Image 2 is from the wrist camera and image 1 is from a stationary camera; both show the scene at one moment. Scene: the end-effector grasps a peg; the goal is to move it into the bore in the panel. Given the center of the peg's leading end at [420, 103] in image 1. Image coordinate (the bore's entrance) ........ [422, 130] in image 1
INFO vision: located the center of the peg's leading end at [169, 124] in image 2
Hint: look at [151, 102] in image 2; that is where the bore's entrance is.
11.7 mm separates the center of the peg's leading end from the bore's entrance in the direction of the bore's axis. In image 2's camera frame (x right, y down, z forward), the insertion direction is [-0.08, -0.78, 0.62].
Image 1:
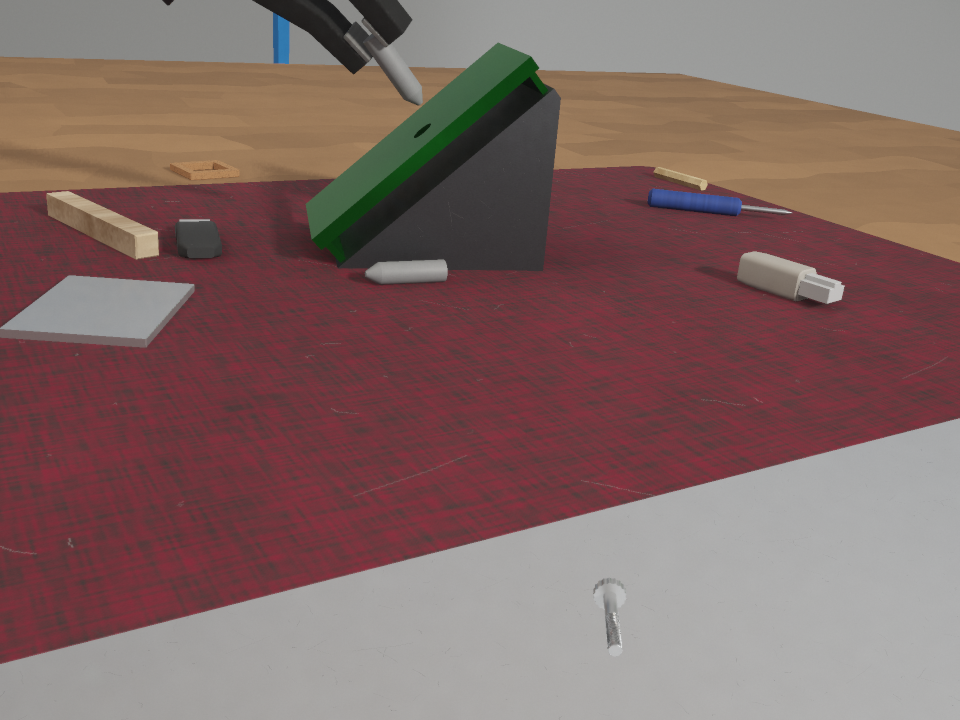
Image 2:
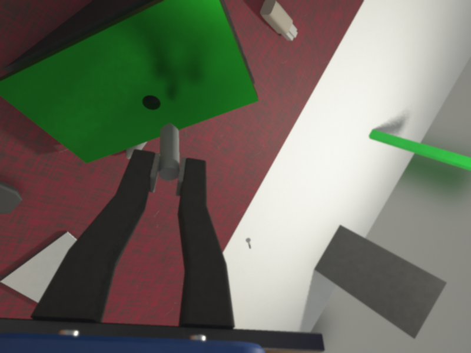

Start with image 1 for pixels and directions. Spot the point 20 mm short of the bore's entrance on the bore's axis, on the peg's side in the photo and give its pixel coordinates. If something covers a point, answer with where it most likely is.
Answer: [394, 95]
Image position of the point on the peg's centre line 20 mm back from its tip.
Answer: [393, 65]
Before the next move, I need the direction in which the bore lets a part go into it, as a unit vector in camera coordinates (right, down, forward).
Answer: [0.60, 0.68, 0.42]
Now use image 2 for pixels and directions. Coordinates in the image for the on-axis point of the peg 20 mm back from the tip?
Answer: [169, 151]
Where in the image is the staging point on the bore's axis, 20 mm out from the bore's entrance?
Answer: [147, 126]
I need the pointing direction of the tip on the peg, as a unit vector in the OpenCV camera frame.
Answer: [-0.14, -0.78, 0.61]
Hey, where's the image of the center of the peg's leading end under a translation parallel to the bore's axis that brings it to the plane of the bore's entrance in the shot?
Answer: [170, 111]
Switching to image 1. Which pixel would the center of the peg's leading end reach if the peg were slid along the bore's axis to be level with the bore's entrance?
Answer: [437, 124]
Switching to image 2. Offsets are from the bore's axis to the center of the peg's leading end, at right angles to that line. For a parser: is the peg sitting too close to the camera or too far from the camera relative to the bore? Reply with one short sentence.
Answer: It is too far from the camera.
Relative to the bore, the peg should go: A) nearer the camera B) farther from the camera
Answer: A
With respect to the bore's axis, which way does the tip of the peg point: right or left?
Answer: left
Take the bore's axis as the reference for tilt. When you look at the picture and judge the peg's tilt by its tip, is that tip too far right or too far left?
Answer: The tip is too far left.
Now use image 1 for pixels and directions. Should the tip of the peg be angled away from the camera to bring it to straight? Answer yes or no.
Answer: no
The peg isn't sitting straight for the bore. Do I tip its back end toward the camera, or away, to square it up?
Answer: Away
